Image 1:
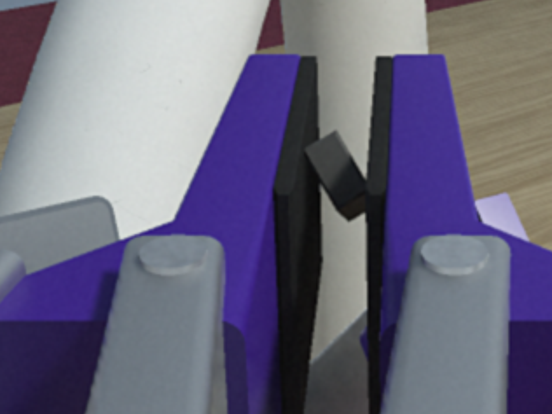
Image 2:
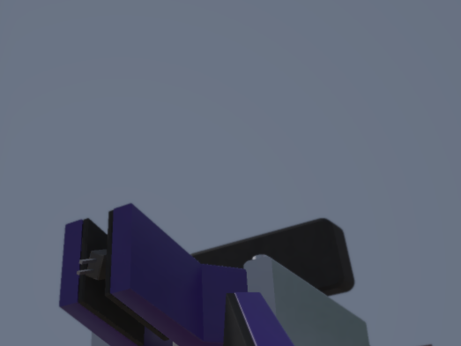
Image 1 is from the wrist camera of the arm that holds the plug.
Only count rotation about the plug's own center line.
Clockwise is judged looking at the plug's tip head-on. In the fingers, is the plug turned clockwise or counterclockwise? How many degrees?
31° clockwise
